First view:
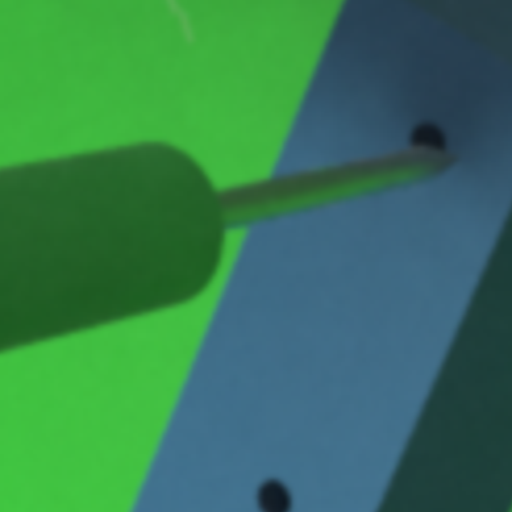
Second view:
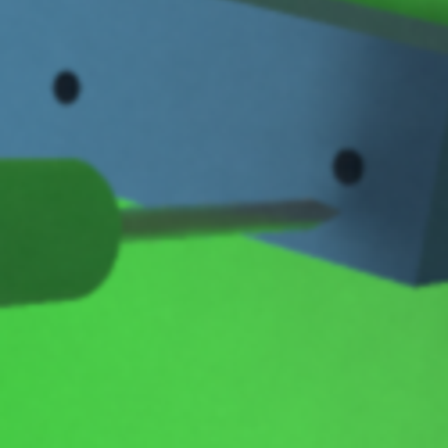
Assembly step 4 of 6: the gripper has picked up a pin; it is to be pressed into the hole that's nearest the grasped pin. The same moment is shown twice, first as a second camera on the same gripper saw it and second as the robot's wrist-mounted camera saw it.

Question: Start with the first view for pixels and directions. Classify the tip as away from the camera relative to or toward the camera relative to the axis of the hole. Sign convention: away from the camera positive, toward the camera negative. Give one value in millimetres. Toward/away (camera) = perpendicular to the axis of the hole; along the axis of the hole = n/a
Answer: -3.3

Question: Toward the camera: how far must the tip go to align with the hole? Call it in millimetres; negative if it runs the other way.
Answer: -3.3

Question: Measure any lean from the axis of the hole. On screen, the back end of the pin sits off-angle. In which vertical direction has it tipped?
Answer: Down

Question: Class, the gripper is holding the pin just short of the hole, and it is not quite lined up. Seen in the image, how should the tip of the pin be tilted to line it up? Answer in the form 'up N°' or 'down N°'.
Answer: down 2.5°

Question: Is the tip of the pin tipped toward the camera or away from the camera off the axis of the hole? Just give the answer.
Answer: toward
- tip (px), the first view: (457, 157)
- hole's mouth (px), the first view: (427, 143)
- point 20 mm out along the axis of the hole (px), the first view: (243, 169)
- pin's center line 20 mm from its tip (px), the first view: (266, 200)
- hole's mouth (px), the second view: (347, 167)
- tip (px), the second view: (339, 212)
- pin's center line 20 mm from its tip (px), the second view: (164, 222)
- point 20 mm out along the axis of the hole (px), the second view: (188, 177)
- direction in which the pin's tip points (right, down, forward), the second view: [0.47, 0.03, 0.88]
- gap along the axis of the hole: 1.5 mm
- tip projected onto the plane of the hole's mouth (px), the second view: (350, 210)
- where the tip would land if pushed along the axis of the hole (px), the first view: (469, 155)
